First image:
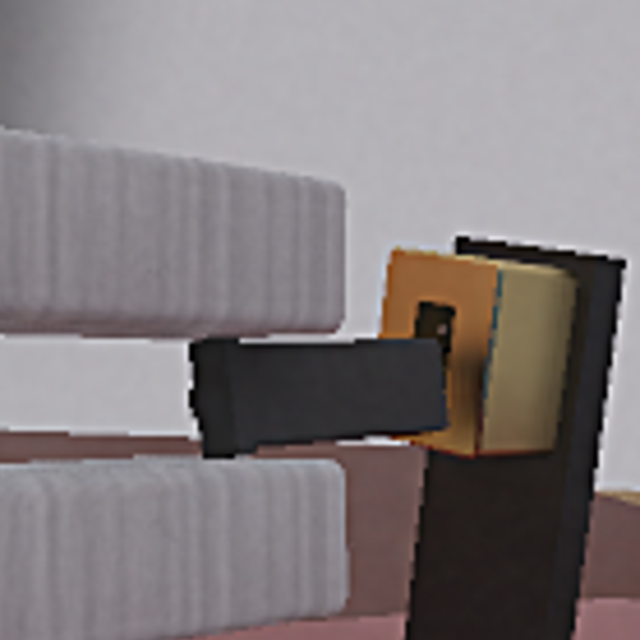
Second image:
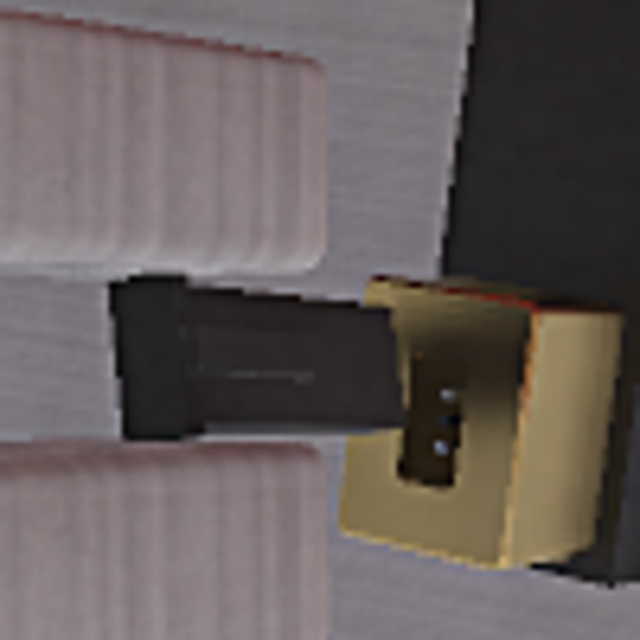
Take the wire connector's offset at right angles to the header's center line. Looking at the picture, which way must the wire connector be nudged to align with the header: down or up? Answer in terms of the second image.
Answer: Down

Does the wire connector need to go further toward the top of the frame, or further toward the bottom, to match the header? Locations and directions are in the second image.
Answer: Further toward the bottom

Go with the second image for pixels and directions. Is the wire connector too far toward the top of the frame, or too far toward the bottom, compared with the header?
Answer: Too far toward the top

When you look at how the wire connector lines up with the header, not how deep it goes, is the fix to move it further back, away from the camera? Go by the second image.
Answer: No

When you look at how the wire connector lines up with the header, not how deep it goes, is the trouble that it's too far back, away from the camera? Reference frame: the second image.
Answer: Yes

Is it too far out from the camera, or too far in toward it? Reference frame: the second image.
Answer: Too far out from the camera, 2.5 mm.

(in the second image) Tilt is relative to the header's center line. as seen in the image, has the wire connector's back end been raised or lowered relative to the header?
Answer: it's been raised.

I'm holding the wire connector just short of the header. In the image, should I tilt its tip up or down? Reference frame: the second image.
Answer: Up

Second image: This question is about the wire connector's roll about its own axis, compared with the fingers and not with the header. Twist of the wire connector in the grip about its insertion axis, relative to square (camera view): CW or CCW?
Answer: CCW

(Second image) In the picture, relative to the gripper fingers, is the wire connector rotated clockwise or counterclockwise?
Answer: It's rotated counterclockwise.

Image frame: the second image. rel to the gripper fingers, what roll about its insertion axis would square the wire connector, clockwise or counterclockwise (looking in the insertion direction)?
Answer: clockwise

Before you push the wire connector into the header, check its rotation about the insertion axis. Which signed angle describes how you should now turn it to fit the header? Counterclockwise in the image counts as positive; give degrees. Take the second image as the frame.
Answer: -18°

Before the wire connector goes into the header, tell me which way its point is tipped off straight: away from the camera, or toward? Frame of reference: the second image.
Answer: Away

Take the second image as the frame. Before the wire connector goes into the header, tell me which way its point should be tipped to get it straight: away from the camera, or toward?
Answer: Toward

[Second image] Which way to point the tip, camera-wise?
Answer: Toward the camera.
